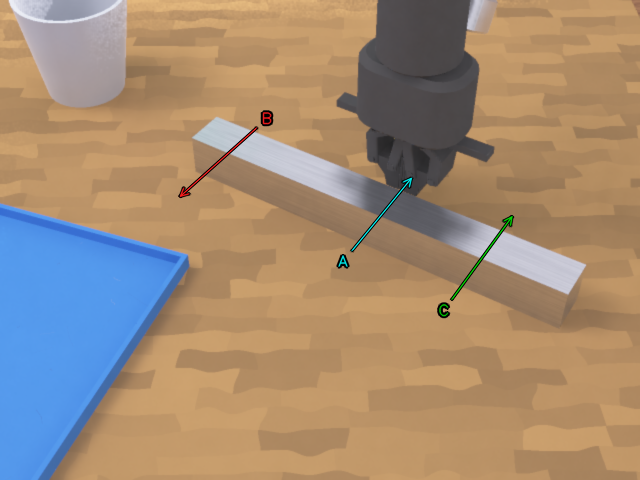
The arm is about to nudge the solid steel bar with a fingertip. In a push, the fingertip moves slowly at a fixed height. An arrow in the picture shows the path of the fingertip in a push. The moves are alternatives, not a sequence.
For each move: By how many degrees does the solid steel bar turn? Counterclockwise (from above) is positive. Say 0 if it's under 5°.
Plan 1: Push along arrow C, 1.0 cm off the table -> 30
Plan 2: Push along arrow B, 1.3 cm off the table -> 27
